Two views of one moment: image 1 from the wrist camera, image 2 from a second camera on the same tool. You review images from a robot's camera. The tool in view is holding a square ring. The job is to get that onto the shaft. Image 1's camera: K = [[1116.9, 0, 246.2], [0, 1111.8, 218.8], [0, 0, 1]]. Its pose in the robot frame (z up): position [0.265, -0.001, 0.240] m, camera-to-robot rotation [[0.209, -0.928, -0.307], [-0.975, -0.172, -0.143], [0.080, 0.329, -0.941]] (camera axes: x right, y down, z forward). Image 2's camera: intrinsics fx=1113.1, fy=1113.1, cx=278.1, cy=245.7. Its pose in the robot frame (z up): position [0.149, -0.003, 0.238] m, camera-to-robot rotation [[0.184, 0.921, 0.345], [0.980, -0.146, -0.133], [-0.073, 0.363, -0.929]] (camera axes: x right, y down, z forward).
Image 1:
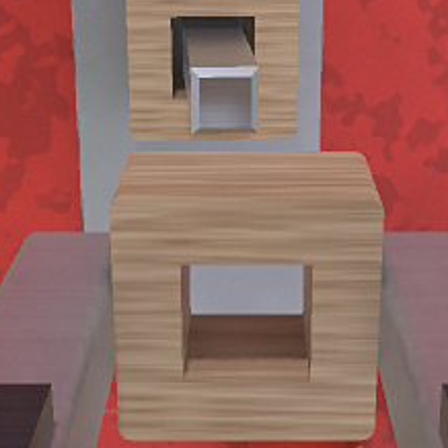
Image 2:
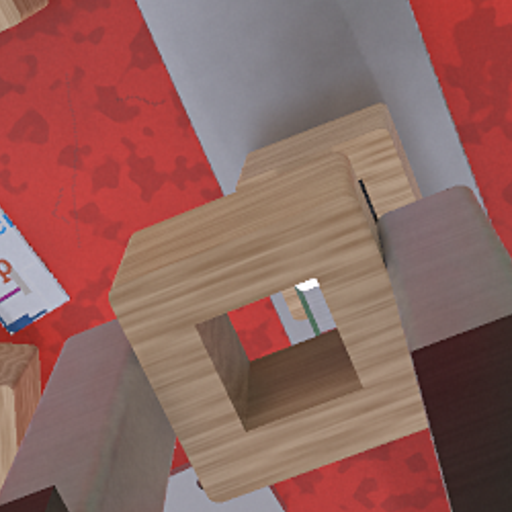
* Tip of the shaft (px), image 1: (225, 102)
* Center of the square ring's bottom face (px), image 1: (246, 262)
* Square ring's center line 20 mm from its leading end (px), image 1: (246, 320)
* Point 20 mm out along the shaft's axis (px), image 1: (233, 133)
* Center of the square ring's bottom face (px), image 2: (279, 294)
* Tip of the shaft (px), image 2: (334, 304)
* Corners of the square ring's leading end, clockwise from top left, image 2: (125, 235), (344, 147), (427, 350), (220, 428)
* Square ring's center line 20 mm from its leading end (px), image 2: (279, 353)
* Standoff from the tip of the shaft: 29.8 mm
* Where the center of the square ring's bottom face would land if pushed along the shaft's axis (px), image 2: (292, 222)
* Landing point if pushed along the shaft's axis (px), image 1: (232, 197)
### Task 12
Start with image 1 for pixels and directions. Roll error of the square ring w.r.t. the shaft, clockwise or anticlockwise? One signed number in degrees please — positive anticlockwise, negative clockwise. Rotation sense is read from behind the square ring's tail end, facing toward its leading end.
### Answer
0.0
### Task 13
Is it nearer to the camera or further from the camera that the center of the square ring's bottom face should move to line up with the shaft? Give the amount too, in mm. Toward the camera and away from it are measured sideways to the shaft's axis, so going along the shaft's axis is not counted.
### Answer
Nearer, 16.3 mm
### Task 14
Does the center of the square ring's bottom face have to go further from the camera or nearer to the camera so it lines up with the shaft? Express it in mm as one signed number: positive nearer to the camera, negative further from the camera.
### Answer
+16.3
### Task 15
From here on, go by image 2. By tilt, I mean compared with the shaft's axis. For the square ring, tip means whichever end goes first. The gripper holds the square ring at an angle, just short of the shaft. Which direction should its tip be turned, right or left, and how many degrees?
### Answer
Right, 4.0 degrees
